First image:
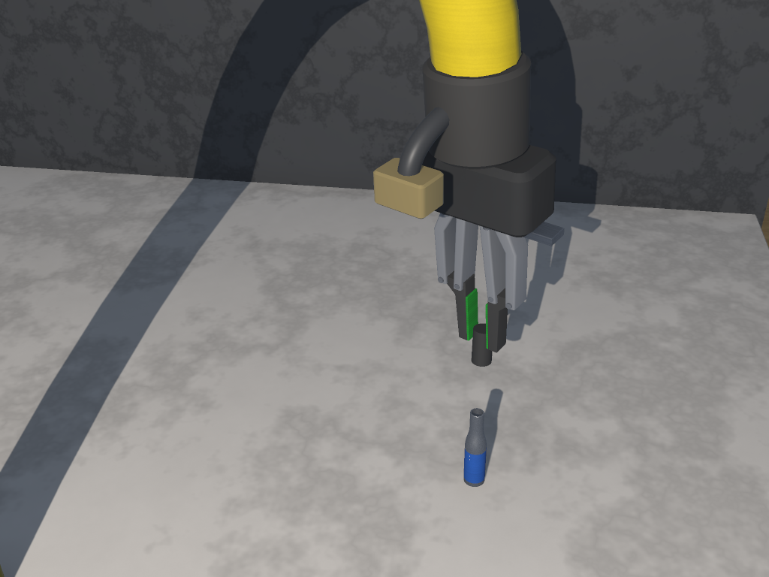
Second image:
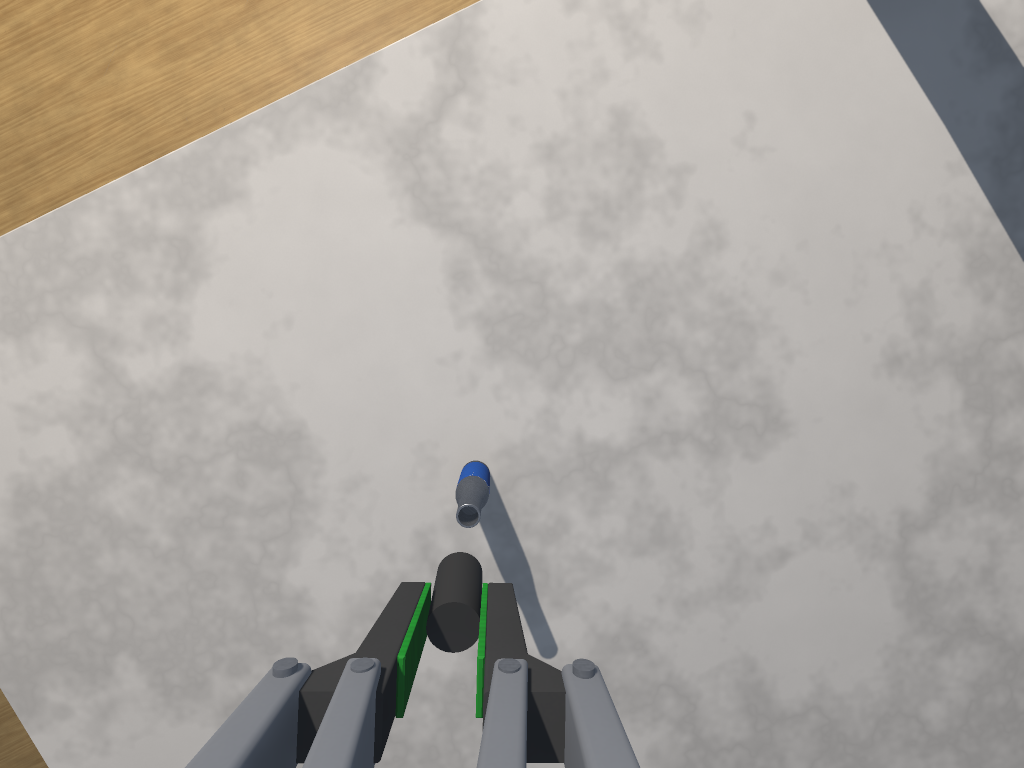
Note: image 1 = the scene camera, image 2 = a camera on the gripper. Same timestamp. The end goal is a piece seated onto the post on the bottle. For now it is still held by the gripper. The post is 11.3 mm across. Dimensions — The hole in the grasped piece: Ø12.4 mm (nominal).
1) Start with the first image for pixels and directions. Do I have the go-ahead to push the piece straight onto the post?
No. Tilt the piece's back end 4.0 deg closer to the camera, pivoting on its leading end. Move the piece 1.4 mm left and 2.6 mm closer to the camera. Then push it straight on.
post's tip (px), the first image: (477, 412)
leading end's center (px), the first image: (481, 361)
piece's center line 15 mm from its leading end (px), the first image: (482, 344)
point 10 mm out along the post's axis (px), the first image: (477, 402)
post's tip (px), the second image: (468, 516)
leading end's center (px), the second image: (459, 572)
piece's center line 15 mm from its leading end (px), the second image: (457, 597)
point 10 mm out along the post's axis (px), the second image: (466, 524)
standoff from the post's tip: 49.4 mm
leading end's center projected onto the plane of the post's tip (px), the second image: (468, 522)
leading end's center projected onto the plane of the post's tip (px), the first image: (479, 410)
